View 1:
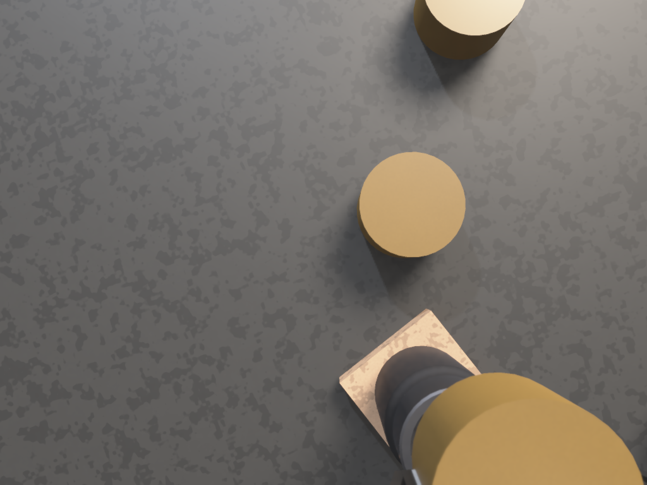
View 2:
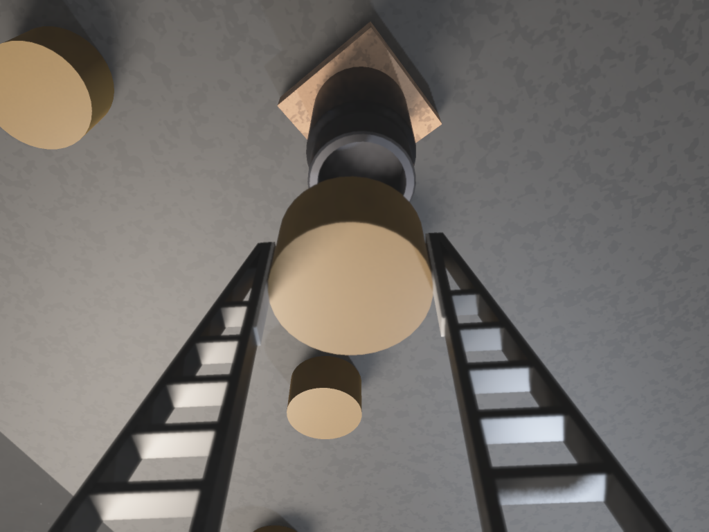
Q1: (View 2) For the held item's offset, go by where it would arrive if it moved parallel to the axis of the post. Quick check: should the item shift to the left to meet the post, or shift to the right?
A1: It should shift to the right.

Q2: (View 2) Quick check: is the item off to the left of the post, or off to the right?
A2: It's off to the left.

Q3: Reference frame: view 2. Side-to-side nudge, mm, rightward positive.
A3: 2.6 mm

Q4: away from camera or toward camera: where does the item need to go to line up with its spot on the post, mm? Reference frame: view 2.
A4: toward camera, 4.9 mm

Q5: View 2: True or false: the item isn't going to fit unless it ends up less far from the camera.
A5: True
